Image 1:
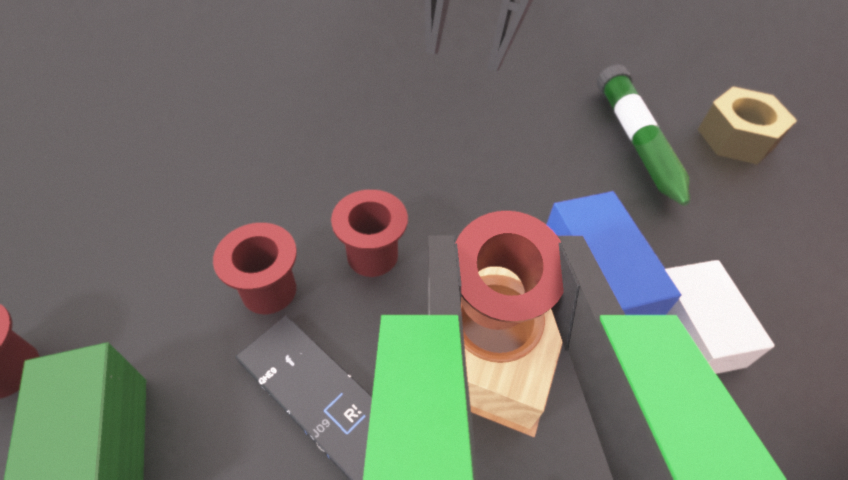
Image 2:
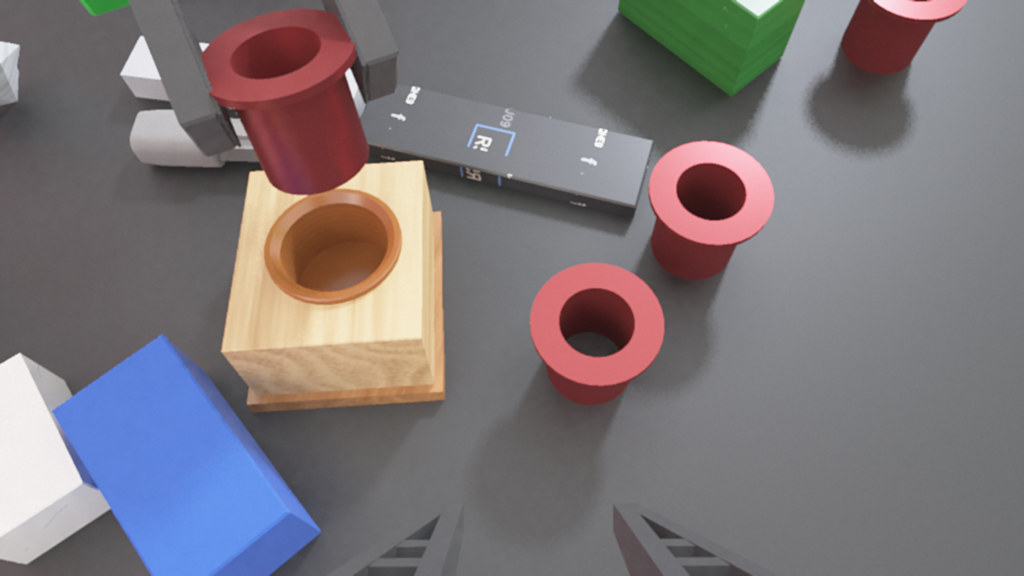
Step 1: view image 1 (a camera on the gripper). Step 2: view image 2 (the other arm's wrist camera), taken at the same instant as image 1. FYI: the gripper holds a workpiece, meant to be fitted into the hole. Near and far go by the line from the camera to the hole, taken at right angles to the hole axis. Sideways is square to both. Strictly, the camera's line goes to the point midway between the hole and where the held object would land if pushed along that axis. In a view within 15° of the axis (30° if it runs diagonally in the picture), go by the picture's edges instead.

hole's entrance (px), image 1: (497, 315)
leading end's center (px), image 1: (496, 293)
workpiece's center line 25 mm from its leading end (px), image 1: (508, 267)
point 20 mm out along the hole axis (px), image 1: (504, 291)
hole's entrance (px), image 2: (332, 241)
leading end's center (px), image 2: (317, 159)
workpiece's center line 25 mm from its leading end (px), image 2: (281, 66)
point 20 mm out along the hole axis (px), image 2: (312, 192)
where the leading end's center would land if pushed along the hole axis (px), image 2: (342, 225)
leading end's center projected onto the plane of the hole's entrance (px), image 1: (488, 324)
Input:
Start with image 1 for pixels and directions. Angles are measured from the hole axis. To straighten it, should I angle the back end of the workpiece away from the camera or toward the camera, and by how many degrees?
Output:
Away from the camera, 9 degrees
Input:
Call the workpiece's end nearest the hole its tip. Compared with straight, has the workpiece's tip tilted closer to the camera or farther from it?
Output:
Farther from the camera.
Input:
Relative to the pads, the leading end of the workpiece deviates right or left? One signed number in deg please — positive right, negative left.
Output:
0
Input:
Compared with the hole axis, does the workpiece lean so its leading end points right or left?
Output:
left
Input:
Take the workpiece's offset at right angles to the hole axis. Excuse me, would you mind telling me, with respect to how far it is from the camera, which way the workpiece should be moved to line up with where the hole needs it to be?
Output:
Farther from the camera
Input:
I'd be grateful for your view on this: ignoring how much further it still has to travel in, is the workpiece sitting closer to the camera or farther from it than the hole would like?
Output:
closer
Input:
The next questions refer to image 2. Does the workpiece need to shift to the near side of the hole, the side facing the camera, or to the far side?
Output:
near
